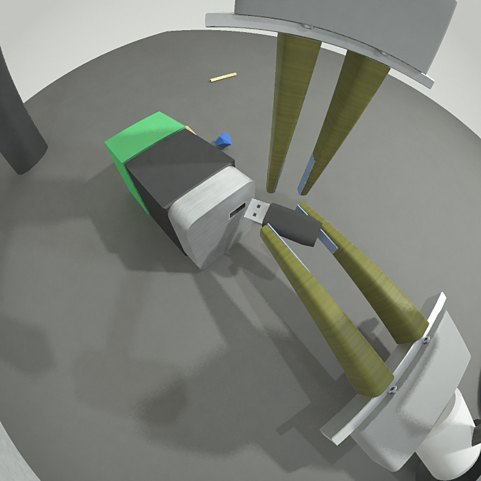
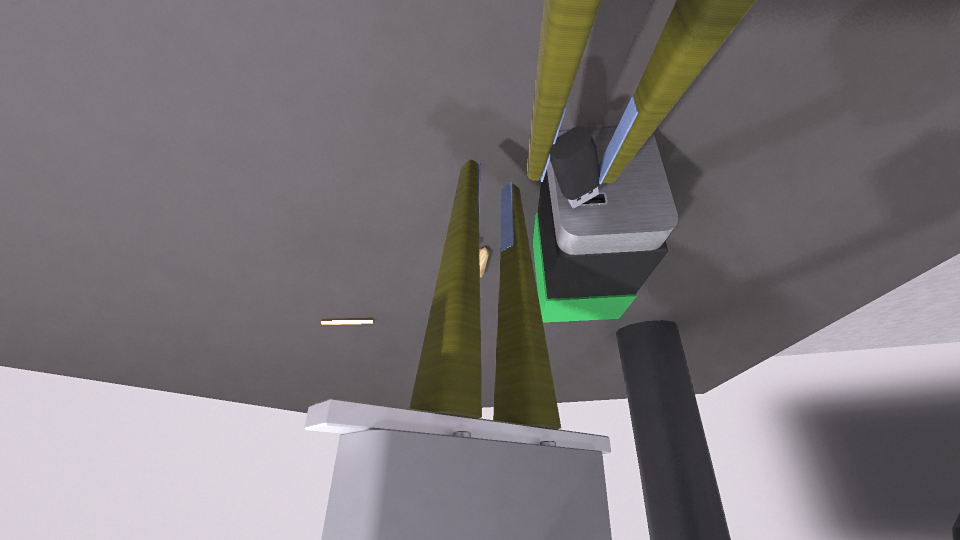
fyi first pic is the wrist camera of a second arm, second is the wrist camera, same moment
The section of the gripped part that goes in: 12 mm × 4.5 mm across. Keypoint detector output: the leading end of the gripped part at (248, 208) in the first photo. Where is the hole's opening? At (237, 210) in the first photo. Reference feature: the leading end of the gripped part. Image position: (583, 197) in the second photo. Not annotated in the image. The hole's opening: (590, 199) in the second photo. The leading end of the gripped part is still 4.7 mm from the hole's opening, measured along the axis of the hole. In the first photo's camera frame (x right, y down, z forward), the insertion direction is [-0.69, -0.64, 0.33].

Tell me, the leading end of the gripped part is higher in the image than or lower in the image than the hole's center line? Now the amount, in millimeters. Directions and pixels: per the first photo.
Higher, 4.7 mm

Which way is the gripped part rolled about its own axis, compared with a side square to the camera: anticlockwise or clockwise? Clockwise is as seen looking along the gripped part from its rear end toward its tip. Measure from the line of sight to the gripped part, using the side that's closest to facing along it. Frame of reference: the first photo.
Clockwise

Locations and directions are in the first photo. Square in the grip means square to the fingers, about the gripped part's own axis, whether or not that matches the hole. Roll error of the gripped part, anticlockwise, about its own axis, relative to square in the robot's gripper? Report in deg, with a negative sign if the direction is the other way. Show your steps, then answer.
Across its tip, its midline runs from (244, 218) to (252, 199)
Square in the fingers, that would run from (243, 215) to (253, 202)
So it's rolled about 24° anticlockwise
Answer: +24

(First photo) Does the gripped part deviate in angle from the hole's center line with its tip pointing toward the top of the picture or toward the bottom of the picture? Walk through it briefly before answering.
Tip at (248, 208)
30 mm back along its center line: (298, 227)
If it were straight, that would be at (288, 242)
The difference has a component of 17.9 px toward the top of the picture
At about 1.88 px/mm, that's 17.9 / 1.88 = 9.5 mm
Its rear end leans asin(9.5 / 30) = 18° that way, so its tip points toward the bottom of the picture
Answer: Down

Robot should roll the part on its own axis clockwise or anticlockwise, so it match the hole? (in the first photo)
clockwise

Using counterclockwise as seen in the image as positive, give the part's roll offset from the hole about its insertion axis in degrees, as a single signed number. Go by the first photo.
21

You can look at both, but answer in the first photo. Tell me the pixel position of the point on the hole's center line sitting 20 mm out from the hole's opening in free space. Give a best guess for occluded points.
(262, 231)

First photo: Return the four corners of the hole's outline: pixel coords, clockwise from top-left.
(229, 213), (245, 202), (245, 206), (229, 218)

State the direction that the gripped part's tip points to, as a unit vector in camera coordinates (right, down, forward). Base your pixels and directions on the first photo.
[-0.86, -0.37, 0.35]

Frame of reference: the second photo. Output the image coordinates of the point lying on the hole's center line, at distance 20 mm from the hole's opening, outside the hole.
(600, 168)

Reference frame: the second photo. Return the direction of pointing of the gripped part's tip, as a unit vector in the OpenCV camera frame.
[0.34, 0.26, 0.90]

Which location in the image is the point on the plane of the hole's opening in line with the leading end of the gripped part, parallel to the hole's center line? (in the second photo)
(581, 204)

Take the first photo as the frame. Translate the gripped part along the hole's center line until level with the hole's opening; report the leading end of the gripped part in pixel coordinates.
(242, 204)
